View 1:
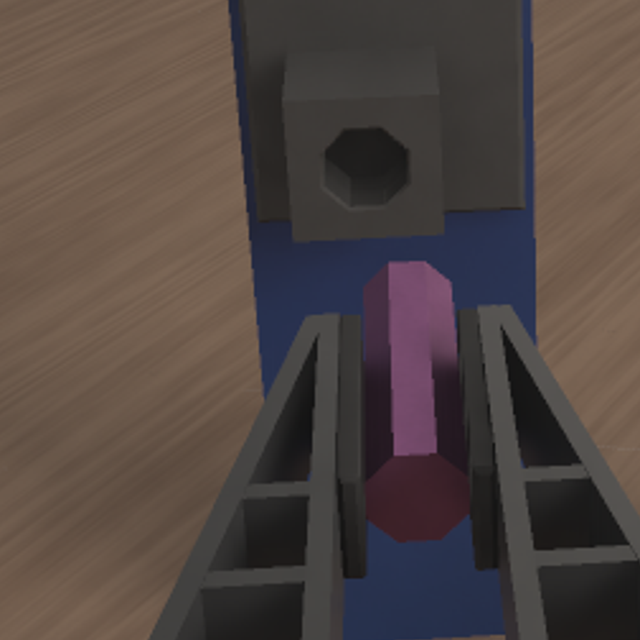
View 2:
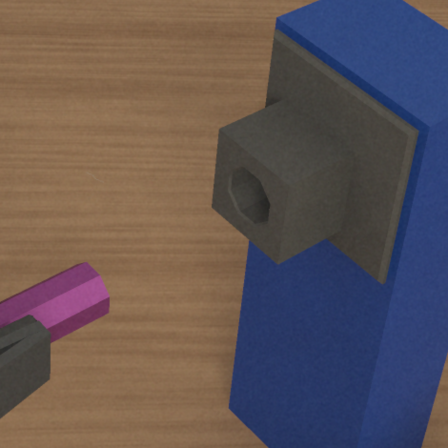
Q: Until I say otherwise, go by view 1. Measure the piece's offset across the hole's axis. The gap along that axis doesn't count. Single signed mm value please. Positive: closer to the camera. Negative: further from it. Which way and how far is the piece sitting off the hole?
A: 2.4

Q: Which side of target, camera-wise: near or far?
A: Near.

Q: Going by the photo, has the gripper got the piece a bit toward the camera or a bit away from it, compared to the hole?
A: A bit toward the camera, 2.4 mm.

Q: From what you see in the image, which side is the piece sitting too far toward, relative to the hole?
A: The right

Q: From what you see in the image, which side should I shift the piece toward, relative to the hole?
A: The left

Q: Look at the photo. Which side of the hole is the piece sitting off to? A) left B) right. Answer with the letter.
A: B
